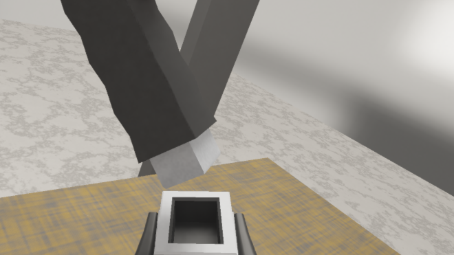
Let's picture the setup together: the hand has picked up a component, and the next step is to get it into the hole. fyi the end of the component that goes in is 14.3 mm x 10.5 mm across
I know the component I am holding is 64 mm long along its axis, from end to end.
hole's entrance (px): (195, 218)
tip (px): (194, 170)
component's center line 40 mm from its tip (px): (119, 17)
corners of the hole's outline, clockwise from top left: (174, 198), (217, 199), (220, 241), (171, 241)
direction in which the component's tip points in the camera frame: [0.44, 0.90, -0.01]
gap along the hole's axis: 12.4 mm
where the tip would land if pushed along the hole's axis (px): (194, 213)
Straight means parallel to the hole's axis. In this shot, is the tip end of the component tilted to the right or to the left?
It's tilted to the right.
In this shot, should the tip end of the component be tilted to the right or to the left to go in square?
It should be tilted to the left.
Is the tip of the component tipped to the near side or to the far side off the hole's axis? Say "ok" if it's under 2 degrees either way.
near side
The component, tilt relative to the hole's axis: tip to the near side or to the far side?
near side
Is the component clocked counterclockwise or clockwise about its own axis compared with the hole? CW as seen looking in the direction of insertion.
clockwise
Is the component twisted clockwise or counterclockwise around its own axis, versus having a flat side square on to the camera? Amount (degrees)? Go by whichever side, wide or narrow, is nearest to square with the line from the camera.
clockwise, 26 degrees
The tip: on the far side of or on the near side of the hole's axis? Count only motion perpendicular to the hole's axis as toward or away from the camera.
far side
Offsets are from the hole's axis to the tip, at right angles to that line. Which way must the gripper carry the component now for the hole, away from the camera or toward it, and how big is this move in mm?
Toward the camera, 1.9 mm.
